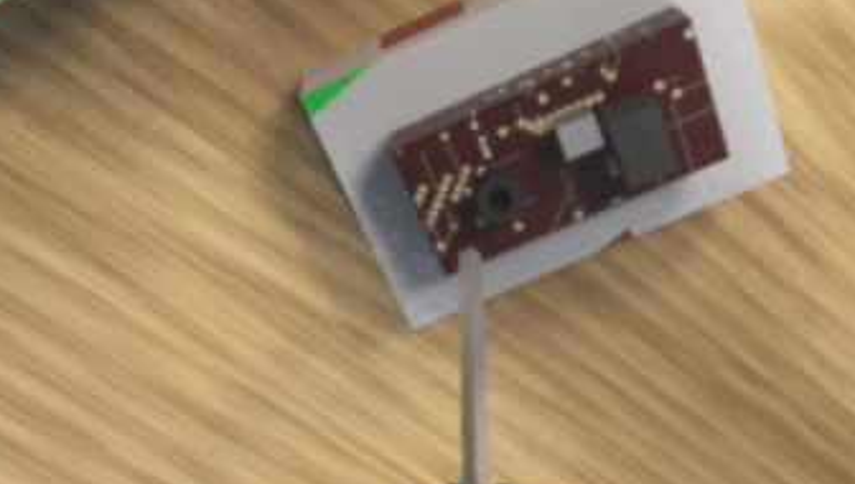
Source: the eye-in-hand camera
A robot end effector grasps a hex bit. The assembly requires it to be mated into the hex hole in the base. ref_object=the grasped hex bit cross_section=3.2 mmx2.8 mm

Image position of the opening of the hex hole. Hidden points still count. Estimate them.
[499, 199]
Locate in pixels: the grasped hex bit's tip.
[469, 258]
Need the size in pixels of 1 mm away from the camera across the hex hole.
7.2
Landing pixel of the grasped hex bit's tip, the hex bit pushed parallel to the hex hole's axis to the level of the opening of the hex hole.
[464, 229]
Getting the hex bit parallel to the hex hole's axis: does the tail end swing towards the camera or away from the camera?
towards
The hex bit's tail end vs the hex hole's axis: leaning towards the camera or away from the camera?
away
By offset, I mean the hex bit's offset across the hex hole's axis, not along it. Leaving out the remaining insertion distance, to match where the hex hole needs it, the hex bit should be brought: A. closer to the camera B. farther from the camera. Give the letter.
A
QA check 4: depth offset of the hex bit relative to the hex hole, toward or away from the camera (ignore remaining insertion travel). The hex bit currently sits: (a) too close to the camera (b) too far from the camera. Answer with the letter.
b
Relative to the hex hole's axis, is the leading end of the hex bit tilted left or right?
right
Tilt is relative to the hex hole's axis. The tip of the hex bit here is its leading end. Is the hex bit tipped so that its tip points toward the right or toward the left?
Its tip points toward the right.
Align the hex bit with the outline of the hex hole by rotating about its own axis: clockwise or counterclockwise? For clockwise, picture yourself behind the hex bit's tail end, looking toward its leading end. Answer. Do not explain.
counterclockwise
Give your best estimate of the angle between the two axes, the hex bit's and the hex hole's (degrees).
5.0
